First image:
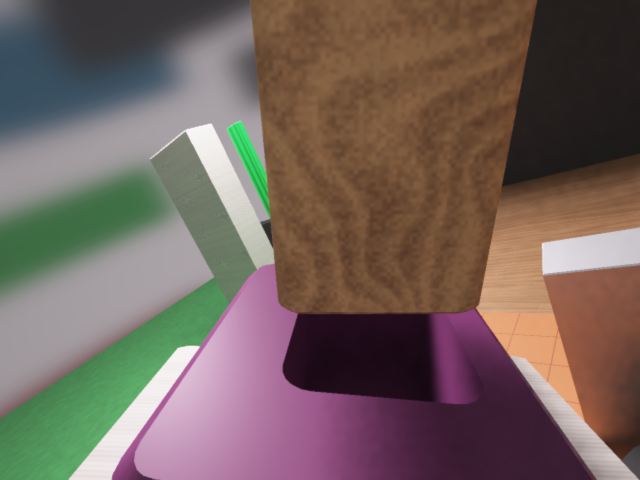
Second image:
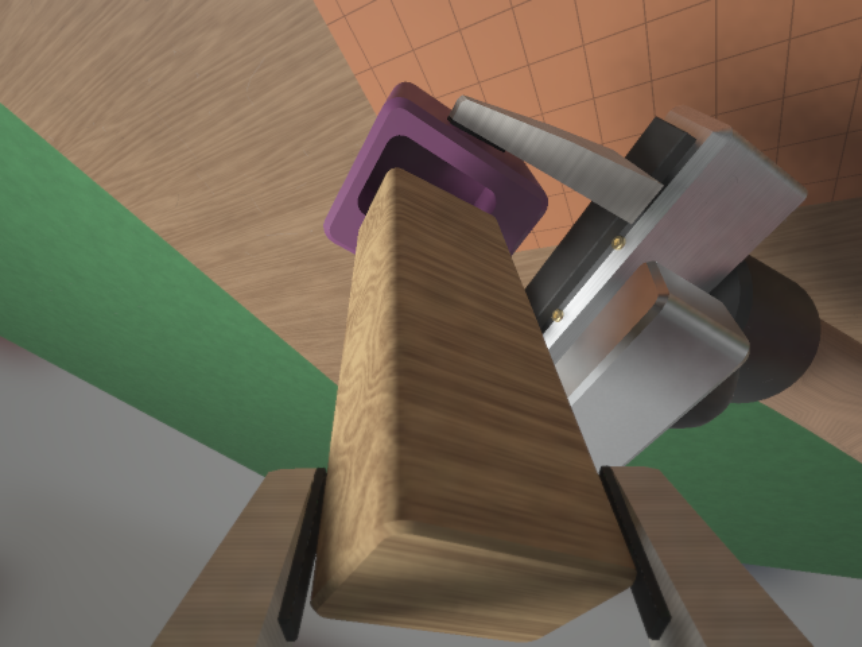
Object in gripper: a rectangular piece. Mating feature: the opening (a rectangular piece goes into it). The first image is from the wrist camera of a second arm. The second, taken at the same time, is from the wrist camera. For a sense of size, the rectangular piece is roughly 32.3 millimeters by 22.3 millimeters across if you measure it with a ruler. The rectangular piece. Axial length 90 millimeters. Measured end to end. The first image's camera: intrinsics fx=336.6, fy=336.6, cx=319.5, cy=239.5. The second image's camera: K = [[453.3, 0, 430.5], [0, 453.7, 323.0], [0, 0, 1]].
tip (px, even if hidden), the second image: (427, 227)
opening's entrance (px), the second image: (426, 203)

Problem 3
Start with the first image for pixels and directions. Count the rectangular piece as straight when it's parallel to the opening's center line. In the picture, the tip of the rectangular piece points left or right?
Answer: right
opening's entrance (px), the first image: (373, 317)

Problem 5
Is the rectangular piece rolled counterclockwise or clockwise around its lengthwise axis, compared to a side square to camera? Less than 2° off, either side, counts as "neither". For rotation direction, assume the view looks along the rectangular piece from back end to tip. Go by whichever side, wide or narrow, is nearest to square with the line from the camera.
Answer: counterclockwise

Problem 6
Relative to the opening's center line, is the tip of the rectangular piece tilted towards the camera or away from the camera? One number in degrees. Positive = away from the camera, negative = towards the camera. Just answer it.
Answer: +6

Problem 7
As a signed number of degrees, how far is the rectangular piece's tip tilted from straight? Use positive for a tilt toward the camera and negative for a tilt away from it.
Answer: -6°
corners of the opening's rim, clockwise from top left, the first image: (310, 271), (428, 278), (495, 407), (275, 388)

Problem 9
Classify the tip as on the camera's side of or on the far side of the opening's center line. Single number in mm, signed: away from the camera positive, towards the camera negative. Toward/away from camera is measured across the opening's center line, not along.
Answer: -1.9
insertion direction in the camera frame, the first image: [-0.03, 0.95, 0.31]
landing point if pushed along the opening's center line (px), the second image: (428, 212)
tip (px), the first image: (366, 251)
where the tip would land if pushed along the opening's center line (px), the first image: (360, 322)

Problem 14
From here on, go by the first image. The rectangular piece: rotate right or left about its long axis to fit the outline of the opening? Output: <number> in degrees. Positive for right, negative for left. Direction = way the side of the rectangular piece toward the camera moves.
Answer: -3

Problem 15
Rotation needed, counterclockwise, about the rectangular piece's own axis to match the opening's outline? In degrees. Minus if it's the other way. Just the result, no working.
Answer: -3
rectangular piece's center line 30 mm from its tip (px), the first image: (372, 13)
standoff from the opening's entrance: 12.0 mm
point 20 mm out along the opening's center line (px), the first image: (383, 197)
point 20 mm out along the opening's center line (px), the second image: (426, 229)

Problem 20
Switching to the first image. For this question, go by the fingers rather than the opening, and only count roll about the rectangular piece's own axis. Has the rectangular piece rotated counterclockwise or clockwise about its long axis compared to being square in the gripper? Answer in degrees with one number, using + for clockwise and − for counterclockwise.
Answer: +29

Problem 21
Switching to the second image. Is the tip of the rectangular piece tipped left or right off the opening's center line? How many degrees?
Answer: left, 4°
